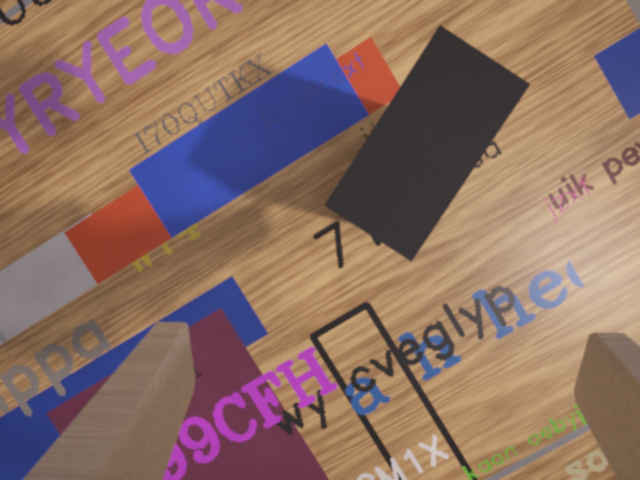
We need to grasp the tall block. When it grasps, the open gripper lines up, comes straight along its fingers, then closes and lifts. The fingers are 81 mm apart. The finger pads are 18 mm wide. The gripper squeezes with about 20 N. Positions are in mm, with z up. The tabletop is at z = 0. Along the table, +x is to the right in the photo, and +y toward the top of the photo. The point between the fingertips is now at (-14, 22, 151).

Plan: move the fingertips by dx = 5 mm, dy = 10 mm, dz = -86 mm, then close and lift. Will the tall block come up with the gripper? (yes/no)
no
